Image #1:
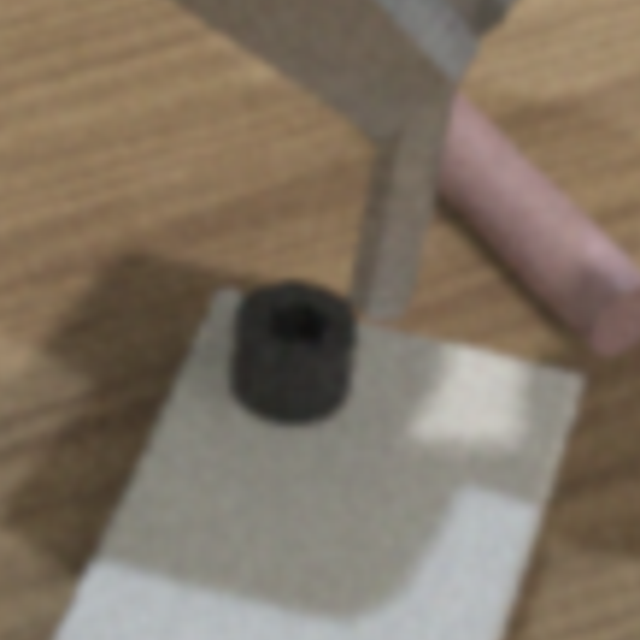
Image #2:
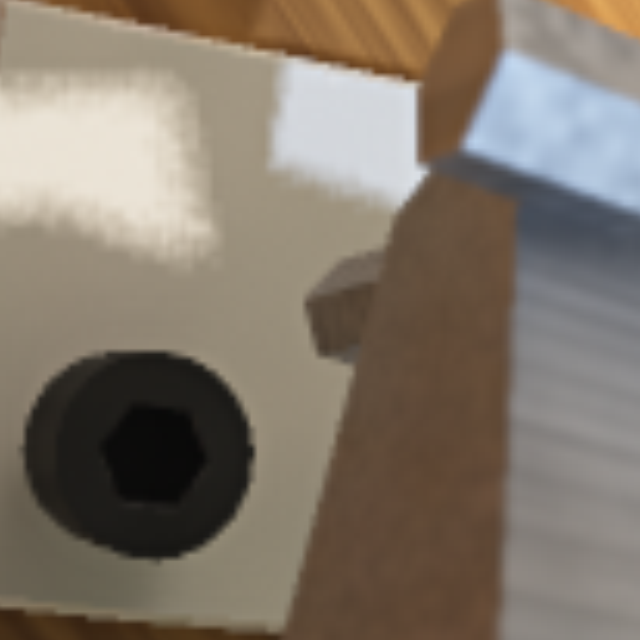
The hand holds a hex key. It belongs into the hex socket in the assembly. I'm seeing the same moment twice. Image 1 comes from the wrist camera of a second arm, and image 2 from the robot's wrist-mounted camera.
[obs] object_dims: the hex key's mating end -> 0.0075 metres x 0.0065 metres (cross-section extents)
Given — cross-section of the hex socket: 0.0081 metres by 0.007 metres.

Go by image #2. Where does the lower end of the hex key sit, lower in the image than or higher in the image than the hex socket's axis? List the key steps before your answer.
Leading end at [351, 315], hex socket at [156, 456]
Gap along the axis ≈ 13.1 mm
Pushed straight in, it lands at [279, 321]
Its miss has a component of 139.6 px up in the image
Scale that way ≈ 13.78 px/mm
Offset = 139.6 / 13.78 = 10.1 mm
Answer: higher
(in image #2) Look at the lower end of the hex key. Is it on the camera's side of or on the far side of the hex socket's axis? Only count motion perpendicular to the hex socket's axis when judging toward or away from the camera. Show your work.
Image #2: leading end at [351, 315], hex socket at [156, 456]
Image #1: leading end at [378, 302], hex socket at [296, 321]
Let g be the gap along the axis, d the offset away from image #2's camera, and s the offset downward in image #2
s ≈ -10.1 mm
In image #2 it looks 11.3 mm out along the axis: 0.3 g + 0.94 d + 0.13 s = 11.3
In image #1 it looks 3.0 mm out along the axis: 0.75 g - 0.66 d + 0.08 s = 3.0
Solving: g = 13.2 mm, d = 9.2 mm
Answer: far side
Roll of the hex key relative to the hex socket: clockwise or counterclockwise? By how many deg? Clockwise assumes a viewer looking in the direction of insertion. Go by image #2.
clockwise, 9°
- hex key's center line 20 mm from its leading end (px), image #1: [407, 160]
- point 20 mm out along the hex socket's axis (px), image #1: [310, 187]
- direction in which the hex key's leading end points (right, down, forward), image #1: [-0.08, 0.66, 0.75]
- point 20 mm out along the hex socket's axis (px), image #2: [254, 472]
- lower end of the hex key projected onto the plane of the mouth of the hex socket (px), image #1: [367, 388]
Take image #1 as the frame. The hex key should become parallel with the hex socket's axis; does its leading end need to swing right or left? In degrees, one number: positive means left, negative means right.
-3
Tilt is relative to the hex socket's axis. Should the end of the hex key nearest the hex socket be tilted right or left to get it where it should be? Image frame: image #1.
right
